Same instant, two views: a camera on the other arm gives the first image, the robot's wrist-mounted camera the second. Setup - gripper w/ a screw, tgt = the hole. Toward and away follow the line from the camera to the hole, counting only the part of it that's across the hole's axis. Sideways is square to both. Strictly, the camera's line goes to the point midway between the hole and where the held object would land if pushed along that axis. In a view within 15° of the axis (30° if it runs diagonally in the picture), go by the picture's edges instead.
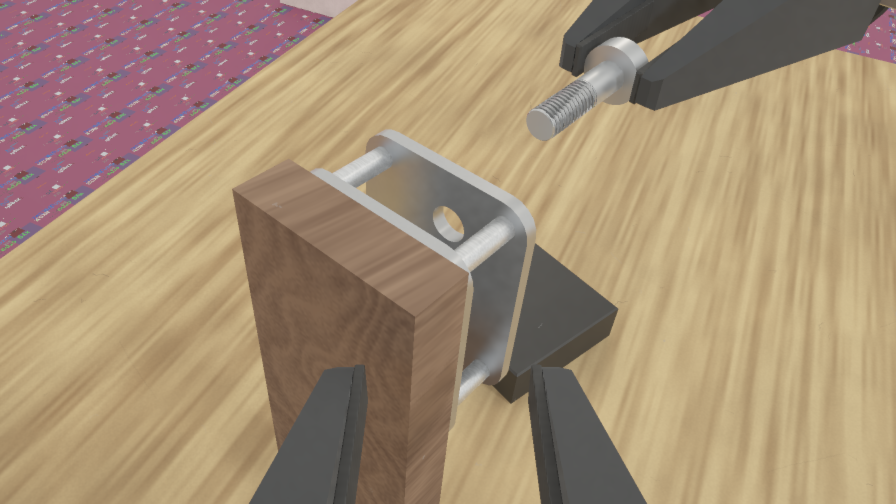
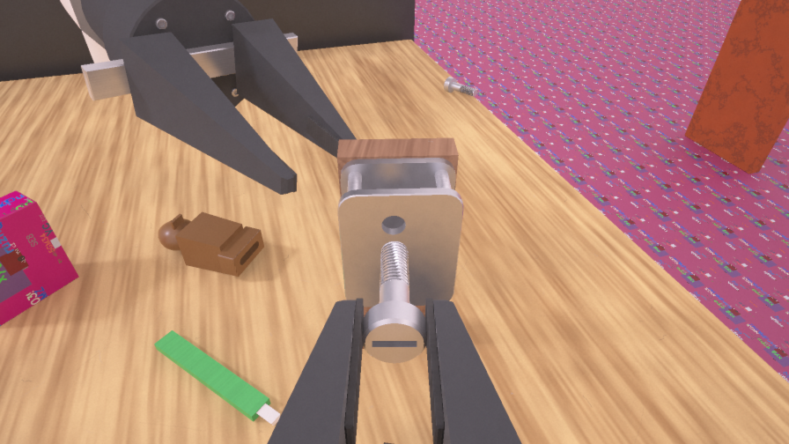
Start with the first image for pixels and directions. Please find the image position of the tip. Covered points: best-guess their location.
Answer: (539, 125)

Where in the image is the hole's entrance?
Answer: (458, 216)

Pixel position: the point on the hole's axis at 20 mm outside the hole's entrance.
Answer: (514, 175)

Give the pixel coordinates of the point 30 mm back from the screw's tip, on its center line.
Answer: (613, 73)

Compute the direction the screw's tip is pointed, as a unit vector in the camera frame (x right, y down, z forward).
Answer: [-0.67, 0.52, -0.53]

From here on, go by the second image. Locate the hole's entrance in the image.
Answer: (393, 225)

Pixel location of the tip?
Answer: (394, 251)

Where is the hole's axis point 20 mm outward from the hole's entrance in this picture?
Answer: (395, 264)

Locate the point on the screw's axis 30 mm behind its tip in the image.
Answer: (394, 328)

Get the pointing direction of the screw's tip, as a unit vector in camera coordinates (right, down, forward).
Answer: [0.00, -0.57, 0.82]

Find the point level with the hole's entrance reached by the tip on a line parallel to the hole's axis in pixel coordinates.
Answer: (391, 199)

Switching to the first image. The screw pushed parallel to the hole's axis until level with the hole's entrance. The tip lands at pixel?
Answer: (465, 175)

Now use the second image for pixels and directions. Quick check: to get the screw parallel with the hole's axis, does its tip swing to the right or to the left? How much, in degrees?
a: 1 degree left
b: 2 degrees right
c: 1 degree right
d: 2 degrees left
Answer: d

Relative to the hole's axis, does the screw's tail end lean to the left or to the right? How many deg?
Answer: left, 2 degrees

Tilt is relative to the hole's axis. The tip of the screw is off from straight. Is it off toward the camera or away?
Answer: away

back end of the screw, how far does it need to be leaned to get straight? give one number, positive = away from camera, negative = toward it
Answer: +4°

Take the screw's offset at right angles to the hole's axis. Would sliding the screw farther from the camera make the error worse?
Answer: No

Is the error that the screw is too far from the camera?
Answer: No

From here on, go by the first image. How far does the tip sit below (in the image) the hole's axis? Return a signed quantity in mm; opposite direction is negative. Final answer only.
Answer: -6.0

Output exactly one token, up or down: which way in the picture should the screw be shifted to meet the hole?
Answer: down
